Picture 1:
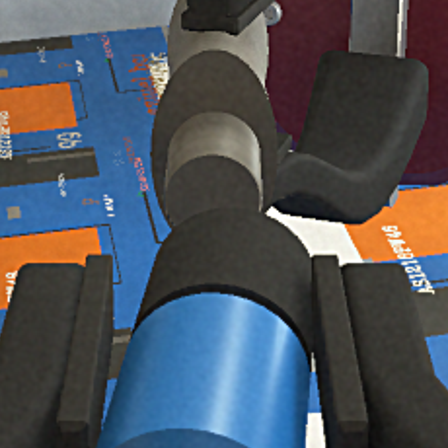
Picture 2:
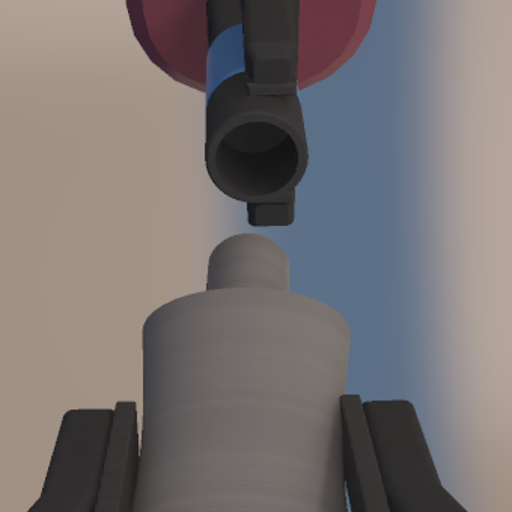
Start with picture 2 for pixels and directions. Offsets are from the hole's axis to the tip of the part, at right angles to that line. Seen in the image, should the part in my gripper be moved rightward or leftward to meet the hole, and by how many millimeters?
Rightward, 2 mm
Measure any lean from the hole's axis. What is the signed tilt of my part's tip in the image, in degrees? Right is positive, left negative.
3°
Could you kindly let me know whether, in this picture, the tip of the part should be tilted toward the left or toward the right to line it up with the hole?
The tip should be tilted toward the left.
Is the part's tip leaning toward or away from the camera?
It's leaning toward the camera.
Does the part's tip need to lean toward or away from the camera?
It needs to lean away from the camera.
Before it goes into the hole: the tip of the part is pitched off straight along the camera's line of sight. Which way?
Toward the lens
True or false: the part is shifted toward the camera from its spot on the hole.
False
